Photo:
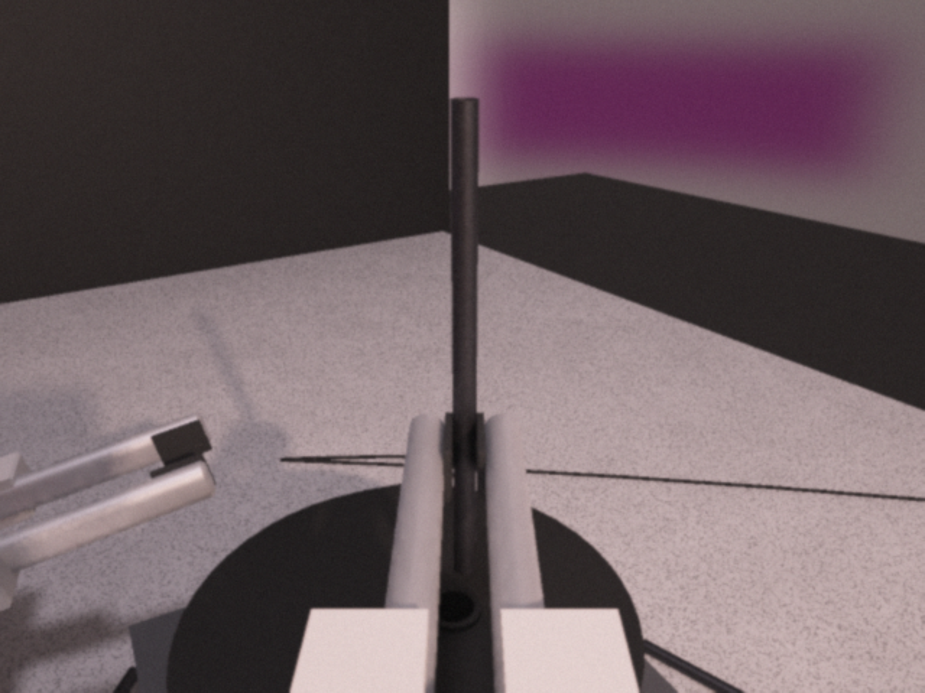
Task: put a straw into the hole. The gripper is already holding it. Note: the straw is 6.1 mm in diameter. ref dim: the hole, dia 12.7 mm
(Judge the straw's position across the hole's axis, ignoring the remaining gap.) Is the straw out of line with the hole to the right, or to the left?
right

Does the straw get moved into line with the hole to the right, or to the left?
left

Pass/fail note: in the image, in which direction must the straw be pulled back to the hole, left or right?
Left

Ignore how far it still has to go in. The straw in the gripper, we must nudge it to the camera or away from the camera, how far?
Away from the camera, 4 mm.

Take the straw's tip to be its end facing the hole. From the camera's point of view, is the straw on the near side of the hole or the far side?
The near side.

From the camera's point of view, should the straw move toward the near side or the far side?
Toward the far side.
